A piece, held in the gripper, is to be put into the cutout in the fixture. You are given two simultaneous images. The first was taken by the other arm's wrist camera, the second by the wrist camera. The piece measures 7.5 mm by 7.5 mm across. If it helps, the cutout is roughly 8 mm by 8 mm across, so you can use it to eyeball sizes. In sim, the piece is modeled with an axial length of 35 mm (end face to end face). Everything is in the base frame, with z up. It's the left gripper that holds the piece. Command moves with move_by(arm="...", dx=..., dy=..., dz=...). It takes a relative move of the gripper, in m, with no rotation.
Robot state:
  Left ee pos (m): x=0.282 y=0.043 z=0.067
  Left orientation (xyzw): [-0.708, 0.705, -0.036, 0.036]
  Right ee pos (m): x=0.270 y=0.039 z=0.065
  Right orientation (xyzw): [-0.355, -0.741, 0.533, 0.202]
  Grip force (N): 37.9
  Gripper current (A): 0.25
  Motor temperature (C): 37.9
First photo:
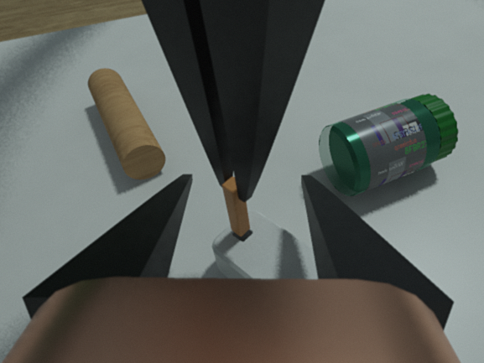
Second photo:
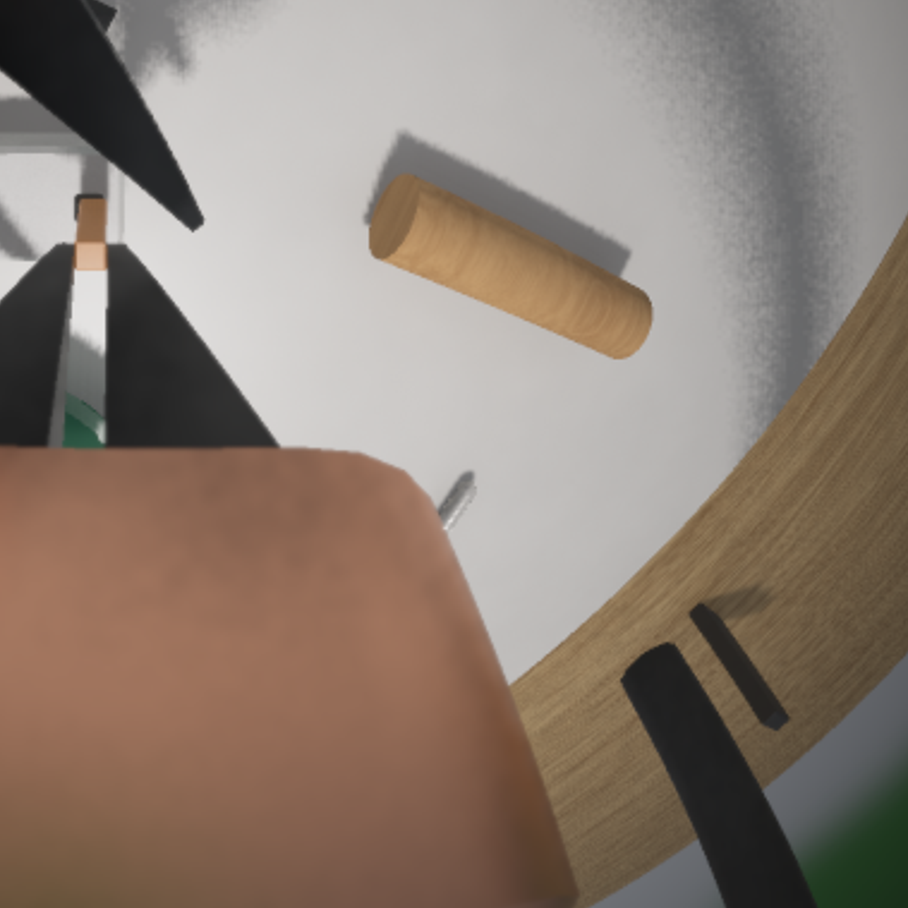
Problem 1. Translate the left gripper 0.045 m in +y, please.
move_by(arm="left", dx=0.000, dy=0.045, dz=0.000)

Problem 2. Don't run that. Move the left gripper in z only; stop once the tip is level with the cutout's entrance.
move_by(arm="left", dx=0.000, dy=0.000, dz=-0.002)
